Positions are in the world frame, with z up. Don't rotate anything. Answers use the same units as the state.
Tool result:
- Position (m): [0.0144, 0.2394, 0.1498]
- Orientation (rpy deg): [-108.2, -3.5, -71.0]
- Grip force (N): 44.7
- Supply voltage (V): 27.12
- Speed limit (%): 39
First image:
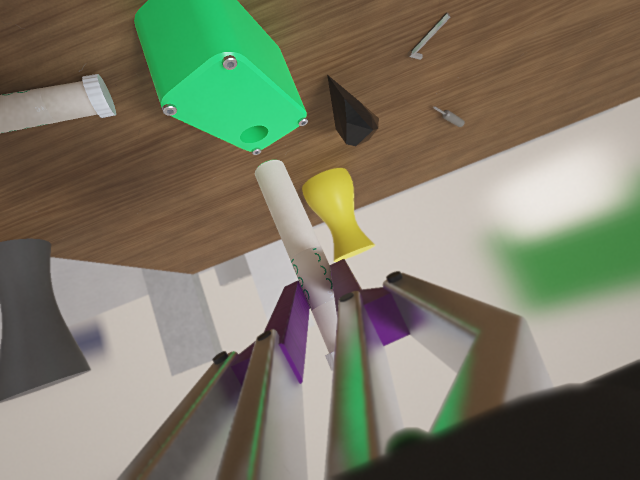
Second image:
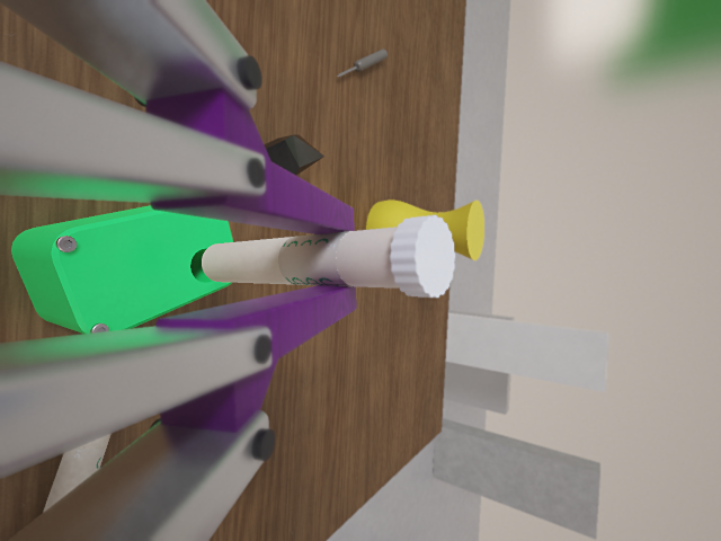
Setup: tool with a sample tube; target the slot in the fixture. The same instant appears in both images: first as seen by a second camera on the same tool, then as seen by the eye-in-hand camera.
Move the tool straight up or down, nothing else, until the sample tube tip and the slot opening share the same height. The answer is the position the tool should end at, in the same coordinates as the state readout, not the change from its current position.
[0.0144, 0.2394, 0.1190]
